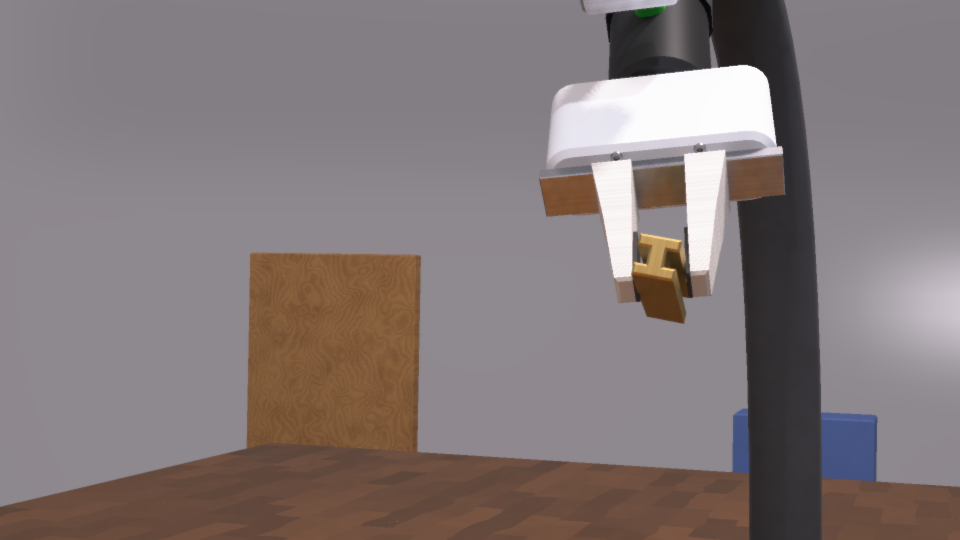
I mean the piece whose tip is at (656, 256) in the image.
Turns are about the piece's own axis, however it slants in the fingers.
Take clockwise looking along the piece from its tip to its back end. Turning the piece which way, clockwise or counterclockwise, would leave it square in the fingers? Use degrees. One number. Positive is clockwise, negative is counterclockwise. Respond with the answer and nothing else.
-16
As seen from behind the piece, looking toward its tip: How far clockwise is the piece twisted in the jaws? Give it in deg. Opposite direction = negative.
-16
